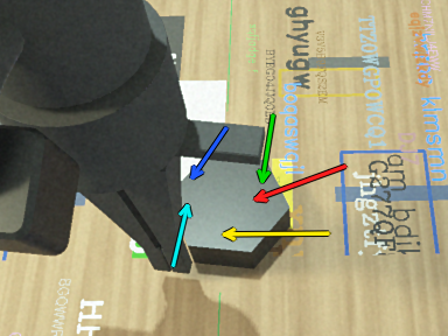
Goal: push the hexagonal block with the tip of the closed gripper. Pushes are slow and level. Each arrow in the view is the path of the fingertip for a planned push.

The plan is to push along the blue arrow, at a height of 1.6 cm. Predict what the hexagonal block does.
It slides, and turns counterclockwise by about 15° (seen from above).
